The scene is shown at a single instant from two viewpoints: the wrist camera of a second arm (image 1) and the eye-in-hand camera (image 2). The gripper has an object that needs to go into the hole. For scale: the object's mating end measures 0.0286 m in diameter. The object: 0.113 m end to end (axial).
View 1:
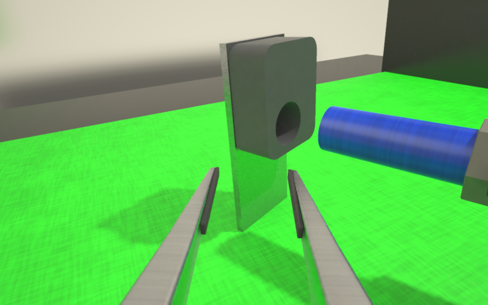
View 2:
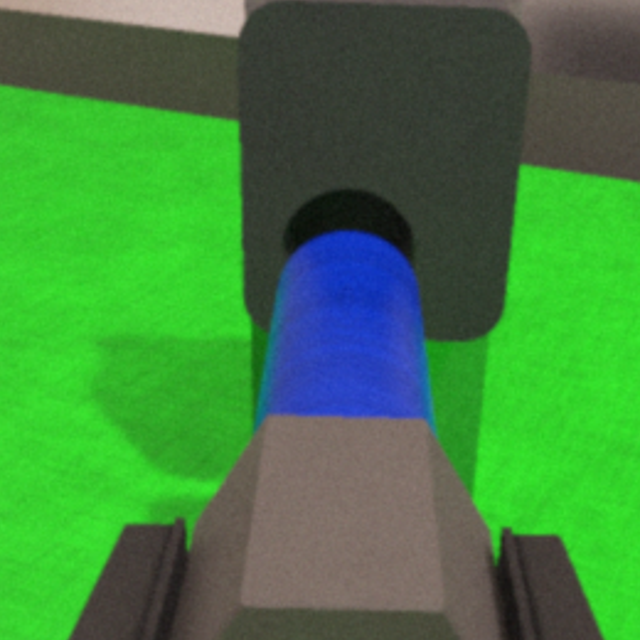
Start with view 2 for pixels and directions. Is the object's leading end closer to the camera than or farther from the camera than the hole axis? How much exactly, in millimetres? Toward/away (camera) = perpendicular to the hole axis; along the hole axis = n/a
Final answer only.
closer, 2.1 mm

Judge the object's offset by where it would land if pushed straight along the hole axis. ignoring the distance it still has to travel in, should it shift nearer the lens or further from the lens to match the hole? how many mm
further from the lens, 2.1 mm

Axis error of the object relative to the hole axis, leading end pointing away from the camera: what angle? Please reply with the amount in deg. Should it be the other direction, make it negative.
-1
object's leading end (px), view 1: (329, 128)
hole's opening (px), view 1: (288, 123)
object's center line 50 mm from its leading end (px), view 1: (414, 146)
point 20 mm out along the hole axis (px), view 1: (314, 128)
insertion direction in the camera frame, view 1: [-0.76, -0.22, 0.62]
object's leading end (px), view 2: (348, 298)
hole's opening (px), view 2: (348, 254)
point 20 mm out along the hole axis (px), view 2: (347, 288)
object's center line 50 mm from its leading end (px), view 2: (345, 426)
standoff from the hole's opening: 30.3 mm
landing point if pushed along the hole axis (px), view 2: (349, 245)
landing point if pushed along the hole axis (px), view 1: (288, 120)
